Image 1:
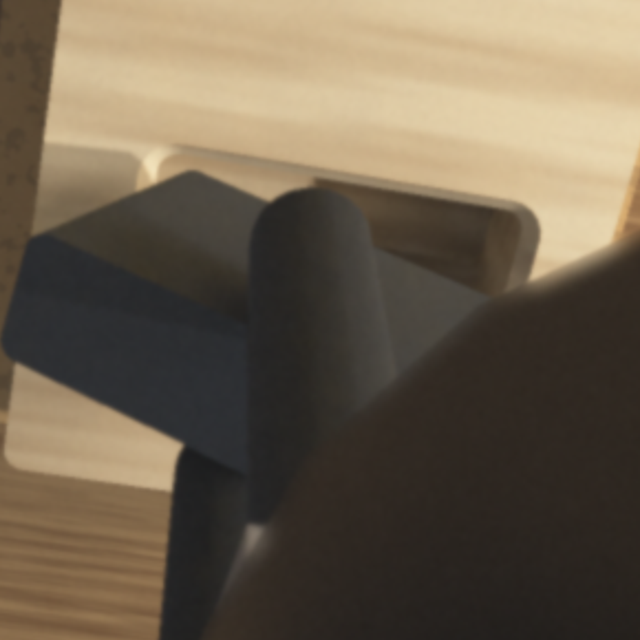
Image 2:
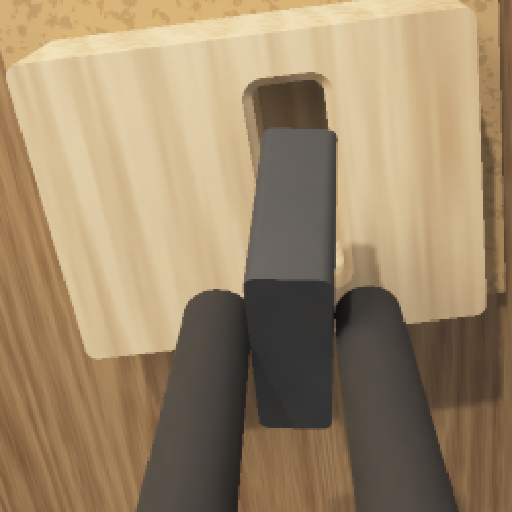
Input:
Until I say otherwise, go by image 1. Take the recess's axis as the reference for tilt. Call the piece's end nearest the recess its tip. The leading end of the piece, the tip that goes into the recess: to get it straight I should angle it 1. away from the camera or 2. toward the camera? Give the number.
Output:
2
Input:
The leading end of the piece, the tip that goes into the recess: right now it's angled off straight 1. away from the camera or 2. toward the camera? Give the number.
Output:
1
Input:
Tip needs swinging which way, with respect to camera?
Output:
Toward the camera.
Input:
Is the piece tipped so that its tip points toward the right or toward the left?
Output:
Its tip points toward the right.
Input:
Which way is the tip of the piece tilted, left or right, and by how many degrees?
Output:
Right, 19.2 degrees
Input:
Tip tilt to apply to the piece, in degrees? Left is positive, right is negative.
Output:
+19.2°
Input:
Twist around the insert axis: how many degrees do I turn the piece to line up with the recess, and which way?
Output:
6.7°, counterclockwise
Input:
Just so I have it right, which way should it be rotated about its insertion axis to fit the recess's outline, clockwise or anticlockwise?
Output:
Anticlockwise
